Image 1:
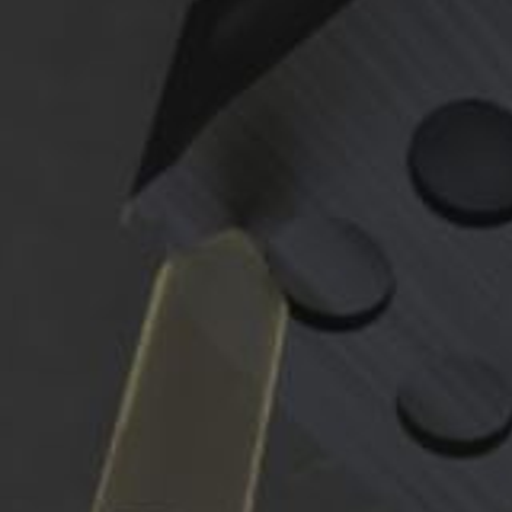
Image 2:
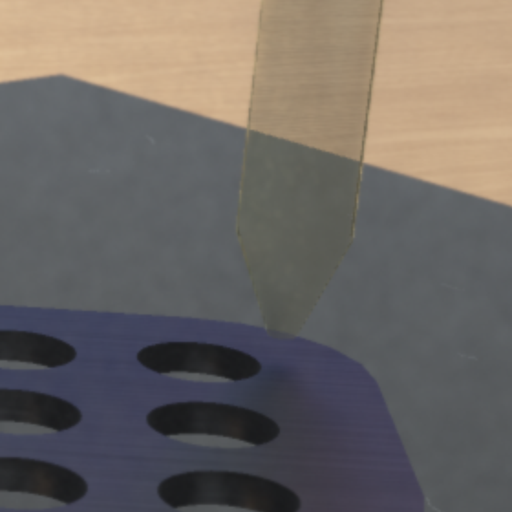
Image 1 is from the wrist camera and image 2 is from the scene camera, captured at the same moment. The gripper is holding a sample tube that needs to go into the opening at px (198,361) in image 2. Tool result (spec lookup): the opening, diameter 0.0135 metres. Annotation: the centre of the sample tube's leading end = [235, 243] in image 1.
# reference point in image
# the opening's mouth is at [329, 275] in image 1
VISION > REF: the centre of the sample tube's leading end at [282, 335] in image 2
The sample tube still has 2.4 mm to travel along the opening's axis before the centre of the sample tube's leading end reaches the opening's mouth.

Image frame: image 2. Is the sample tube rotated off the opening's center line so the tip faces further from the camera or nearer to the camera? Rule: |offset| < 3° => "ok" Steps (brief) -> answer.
If it were straight, the sample tube would be seen about 73° from end-on
It's seen about 73° from end-on
Its tail end leans 73 - 73 = 0°
So: ok
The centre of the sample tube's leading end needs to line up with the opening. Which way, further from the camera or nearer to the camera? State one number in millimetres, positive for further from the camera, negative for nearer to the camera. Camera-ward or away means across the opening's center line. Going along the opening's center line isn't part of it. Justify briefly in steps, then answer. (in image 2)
Image 2: tip at [282, 335], opening at [198, 361]
Image 1: tip at [235, 243], opening at [329, 275]
Let g be the gap along the axis, d the offset away from image 2's camera, and s the offset to the right in image 2
s ≈ 8.6 mm
In image 2 it looks 3.7 mm out along the axis: 0.95 g + 0.31 d = 3.7
In image 1 it looks -9.6 mm across the axis (right is positive): -0.7 d - 0.72 s = -9.6
Solving: g = 2.3 mm, d = 4.9 mm
So: -4.9
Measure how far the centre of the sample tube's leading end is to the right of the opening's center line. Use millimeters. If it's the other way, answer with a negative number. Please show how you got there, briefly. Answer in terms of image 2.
Tip at [282, 335], opening at [198, 361]
Gap along the axis ≈ 2.4 mm
Pushed straight in, it lands at [279, 355]
Its miss has a component of 79.5 px to the right
Scale that way ≈ 9.25 px/mm
Offset = 79.5 / 9.25 = 8.6 mm
So: 8.6
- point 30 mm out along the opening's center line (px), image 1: [300, 448]
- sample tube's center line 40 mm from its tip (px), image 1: [179, 485]
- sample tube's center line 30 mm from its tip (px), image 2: [314, 61]
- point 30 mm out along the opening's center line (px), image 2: [228, 86]
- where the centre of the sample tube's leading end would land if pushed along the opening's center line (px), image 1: [238, 230]
